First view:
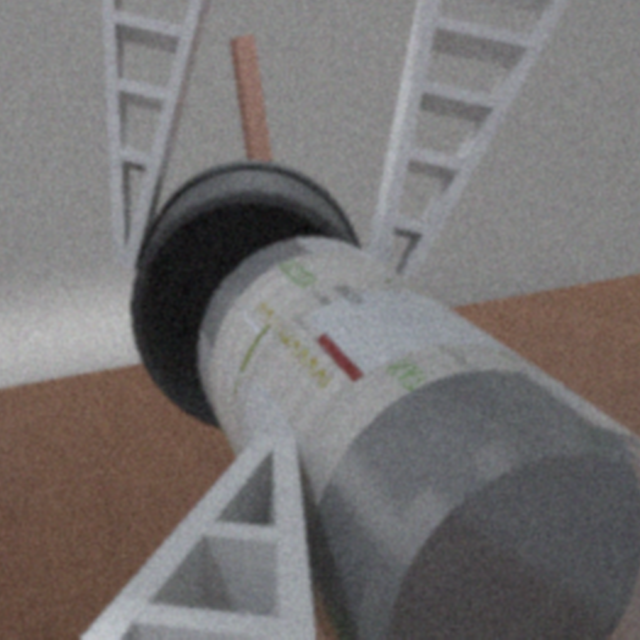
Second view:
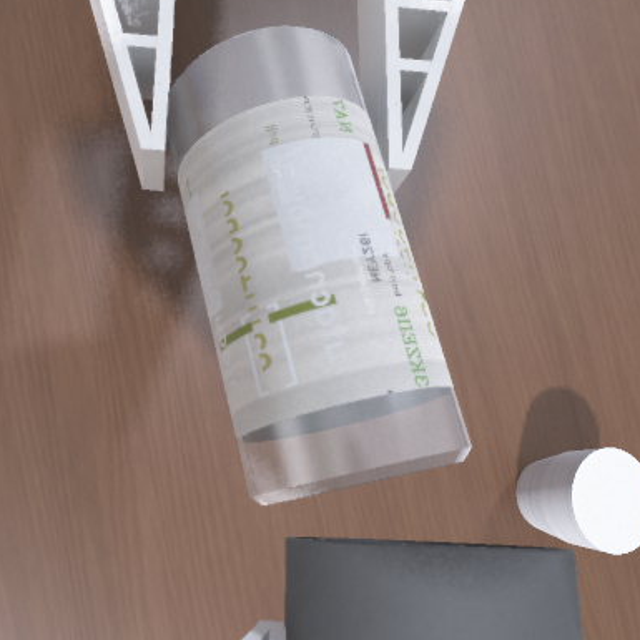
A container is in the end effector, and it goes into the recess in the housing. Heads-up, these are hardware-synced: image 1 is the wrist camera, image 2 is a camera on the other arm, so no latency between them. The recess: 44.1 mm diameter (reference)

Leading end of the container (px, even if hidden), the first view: (304,344)
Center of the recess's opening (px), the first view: (250,314)
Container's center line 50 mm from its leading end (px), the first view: (417,472)
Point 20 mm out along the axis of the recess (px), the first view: (249,347)
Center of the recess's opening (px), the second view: (420,542)
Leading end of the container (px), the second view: (360,483)
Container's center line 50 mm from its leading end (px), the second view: (294,237)
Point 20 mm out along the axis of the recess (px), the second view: (416,430)
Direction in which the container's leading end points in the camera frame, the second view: [0.21, 0.95, -0.23]
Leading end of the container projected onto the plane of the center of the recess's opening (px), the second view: (361,540)
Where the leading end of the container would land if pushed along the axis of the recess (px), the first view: (302,328)

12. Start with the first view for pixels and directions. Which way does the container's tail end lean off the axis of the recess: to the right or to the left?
Right

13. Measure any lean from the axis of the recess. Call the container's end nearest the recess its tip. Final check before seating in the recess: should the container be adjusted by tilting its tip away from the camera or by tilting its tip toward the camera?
It should be adjusted by tilting its tip 2° away from the camera.

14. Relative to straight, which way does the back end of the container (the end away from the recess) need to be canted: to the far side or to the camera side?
Camera side

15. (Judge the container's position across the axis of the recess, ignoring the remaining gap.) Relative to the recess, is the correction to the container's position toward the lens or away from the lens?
Toward the lens

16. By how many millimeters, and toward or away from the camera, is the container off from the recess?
3.0 mm away from the camera.

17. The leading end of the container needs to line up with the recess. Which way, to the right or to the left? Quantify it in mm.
Left, 9.9 mm

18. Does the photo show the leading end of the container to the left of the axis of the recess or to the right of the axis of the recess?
Right

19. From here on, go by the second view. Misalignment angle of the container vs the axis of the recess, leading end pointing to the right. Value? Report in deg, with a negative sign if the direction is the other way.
14

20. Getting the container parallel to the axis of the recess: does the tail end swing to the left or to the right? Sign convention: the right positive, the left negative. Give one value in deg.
14
